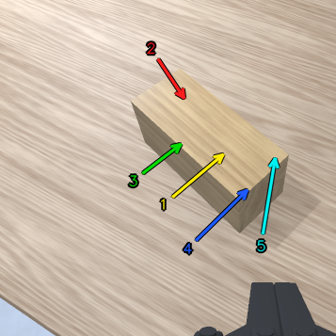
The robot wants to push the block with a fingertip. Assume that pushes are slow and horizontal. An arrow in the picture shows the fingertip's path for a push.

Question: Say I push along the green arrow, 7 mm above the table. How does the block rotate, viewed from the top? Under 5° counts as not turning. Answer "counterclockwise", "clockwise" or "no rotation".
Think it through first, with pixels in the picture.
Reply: The push goes from (143, 172) to (180, 144).
In the picture, it goes mostly right.
The center of mass is at (208, 147). Projected to the push's height, it's at (210, 161).
The push's line passes above the center of mass.
Pushing right, above the center of mass, turns it clockwise.
Answer: clockwise
